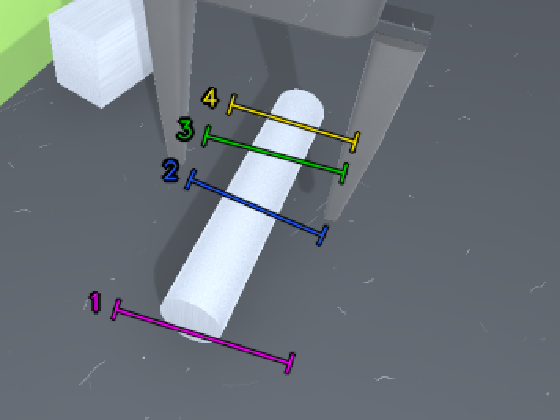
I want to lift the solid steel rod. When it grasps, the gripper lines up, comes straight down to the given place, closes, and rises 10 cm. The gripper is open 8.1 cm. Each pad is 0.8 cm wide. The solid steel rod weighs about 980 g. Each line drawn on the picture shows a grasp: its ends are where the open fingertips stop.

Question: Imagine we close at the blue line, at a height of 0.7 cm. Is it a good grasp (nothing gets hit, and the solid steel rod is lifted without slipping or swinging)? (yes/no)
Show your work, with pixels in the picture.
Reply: Open fingertips: (190, 179) and (322, 235)
Way in: clear.
The fingers overlap it by 2.4 cm from their tips.
Width at the pads: 3.0 cm
Once gripped, the pads press on it head-on.
Weight: about 980 g
Center of mass: (254, 198), 0.2 cm horizontally from the middle of where it's gripped
The pads can hold that.
Answer: yes
